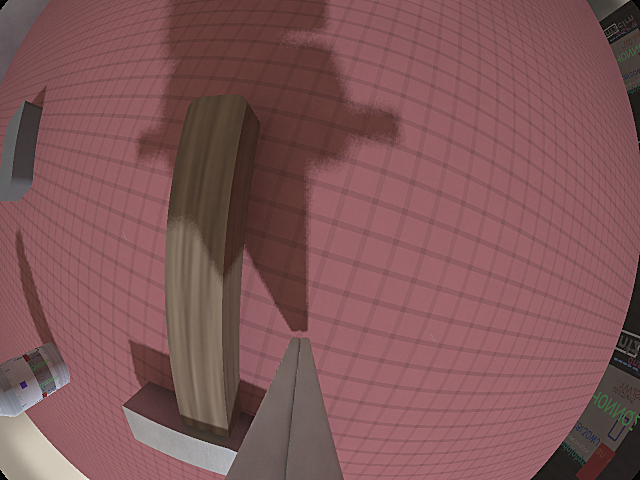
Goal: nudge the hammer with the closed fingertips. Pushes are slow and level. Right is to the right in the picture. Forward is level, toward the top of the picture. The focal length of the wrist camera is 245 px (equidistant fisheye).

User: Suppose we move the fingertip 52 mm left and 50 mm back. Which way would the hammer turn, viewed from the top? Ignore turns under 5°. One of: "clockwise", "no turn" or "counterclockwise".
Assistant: counterclockwise

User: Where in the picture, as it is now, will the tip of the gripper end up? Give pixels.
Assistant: (210, 413)

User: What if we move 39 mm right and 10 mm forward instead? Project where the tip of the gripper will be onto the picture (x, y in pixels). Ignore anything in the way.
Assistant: (392, 322)

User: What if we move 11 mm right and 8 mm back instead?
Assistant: (326, 361)

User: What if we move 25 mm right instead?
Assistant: (358, 344)

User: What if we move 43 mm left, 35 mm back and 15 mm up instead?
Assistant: (210, 412)

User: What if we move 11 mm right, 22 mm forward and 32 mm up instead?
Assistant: (330, 327)
